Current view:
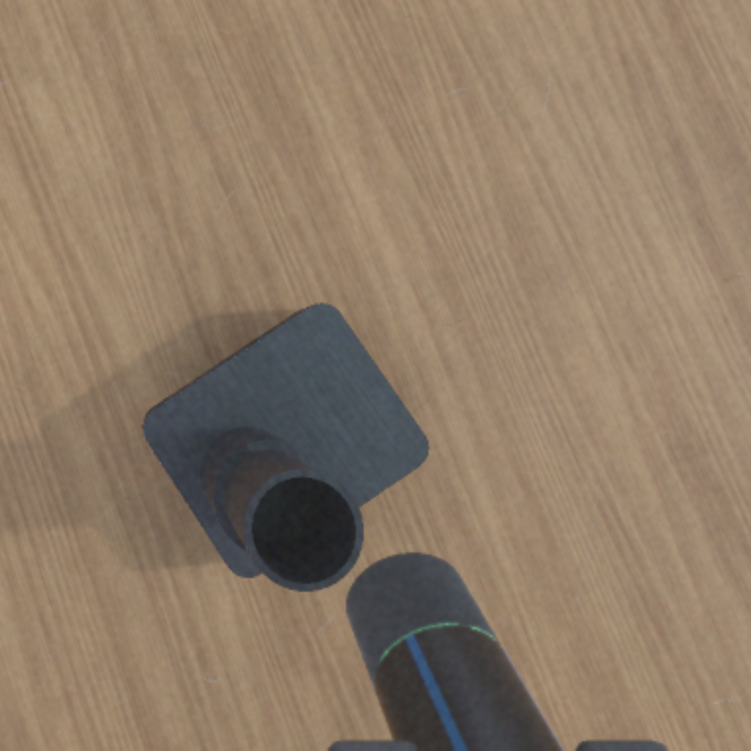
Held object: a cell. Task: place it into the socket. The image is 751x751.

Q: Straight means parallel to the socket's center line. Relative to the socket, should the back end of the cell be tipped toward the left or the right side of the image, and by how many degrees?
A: Toward the left side, 2 degrees
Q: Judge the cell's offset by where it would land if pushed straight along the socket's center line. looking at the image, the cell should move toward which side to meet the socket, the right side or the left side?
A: the left side
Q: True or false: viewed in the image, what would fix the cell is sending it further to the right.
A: False
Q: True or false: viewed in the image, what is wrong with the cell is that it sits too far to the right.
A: True
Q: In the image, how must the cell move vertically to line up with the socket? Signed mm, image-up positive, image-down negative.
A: +2.0 mm
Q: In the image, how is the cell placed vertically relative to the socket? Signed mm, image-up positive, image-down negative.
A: -2.0 mm
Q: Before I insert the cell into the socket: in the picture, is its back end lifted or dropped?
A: Dropped
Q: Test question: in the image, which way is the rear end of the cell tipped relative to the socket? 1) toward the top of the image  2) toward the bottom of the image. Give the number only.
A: 2
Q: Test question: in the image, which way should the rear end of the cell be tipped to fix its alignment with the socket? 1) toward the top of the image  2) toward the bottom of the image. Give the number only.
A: 1
